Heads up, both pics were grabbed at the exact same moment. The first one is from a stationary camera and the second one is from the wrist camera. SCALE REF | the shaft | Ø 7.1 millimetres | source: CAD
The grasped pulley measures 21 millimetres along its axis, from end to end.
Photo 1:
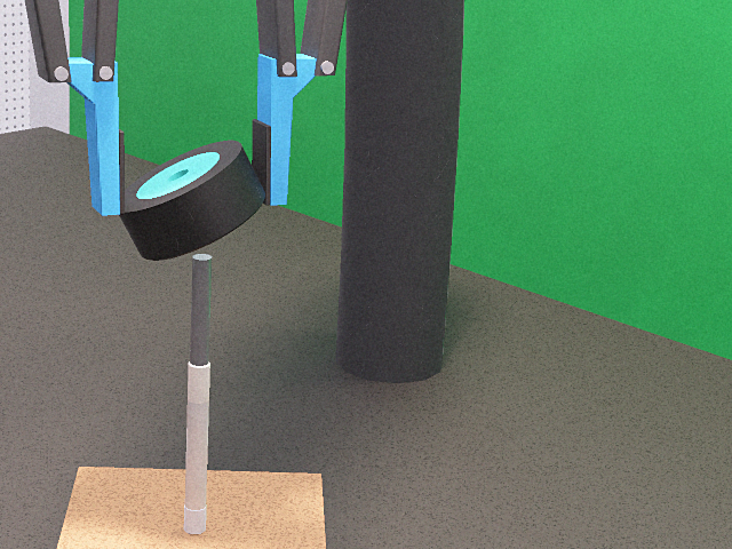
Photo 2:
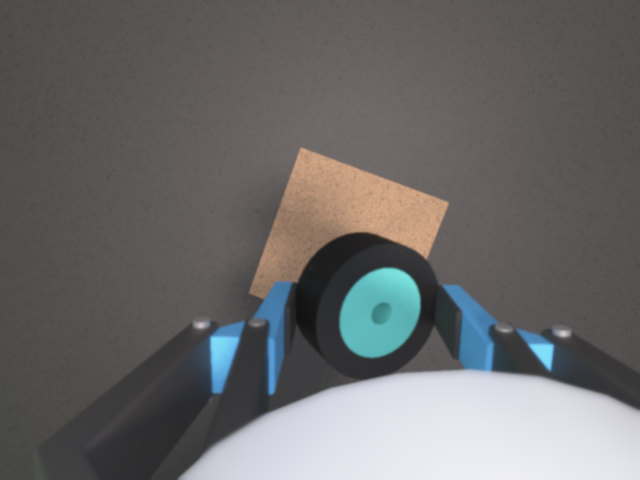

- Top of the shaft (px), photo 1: [202, 257]
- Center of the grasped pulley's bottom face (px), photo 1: [203, 224]
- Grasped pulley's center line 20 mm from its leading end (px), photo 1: [178, 176]
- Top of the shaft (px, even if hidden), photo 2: [354, 281]
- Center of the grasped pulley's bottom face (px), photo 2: [353, 294]
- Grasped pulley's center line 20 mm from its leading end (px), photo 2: [380, 312]
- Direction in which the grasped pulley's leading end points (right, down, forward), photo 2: [-0.42, -0.22, 0.88]
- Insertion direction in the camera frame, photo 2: [0.03, -0.10, 0.99]
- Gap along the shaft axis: 11.5 mm
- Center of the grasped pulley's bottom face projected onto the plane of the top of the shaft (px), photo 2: [352, 288]
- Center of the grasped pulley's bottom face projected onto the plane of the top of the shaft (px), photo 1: [202, 254]
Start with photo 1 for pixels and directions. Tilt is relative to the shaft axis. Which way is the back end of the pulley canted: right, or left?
It's canted left.
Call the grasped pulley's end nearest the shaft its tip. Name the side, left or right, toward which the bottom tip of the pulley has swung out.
right
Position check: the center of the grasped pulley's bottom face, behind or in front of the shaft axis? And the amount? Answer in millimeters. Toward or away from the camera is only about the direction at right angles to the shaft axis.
Behind, 3.1 mm
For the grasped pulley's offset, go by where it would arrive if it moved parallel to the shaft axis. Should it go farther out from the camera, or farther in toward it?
Farther in toward the camera, 3.1 mm.
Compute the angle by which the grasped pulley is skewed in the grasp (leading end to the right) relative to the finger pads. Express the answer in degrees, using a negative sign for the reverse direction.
26.6
